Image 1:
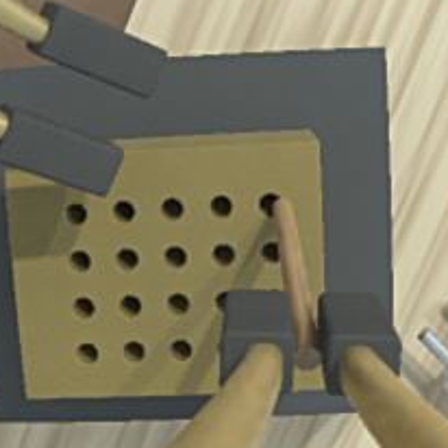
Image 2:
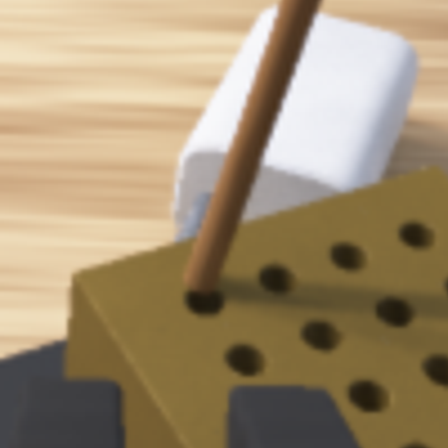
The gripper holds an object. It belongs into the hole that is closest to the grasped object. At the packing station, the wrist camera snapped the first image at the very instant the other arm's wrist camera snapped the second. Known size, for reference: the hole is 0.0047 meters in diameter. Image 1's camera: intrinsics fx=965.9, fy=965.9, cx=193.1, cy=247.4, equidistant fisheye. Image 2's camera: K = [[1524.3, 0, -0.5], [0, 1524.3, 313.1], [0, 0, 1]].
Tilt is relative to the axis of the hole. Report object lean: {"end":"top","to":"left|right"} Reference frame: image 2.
{"end":"top","to":"right"}
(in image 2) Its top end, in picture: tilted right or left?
right
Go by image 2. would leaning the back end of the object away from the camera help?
no
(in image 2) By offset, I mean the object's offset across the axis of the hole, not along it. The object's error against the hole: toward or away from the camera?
Away
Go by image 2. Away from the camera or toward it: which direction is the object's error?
Away from the camera.
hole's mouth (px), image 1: (270, 205)
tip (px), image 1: (282, 207)
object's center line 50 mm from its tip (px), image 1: (300, 318)
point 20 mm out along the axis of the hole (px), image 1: (271, 221)
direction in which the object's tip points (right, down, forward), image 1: [0.03, -0.38, 0.92]
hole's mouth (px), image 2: (205, 300)
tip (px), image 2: (199, 282)
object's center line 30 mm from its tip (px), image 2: (277, 68)
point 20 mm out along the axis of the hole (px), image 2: (226, 172)
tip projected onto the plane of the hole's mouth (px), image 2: (199, 285)
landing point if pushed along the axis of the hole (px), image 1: (282, 207)
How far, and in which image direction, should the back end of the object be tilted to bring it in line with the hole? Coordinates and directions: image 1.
2° to the left
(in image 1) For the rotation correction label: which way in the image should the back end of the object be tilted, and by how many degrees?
Left, 2°
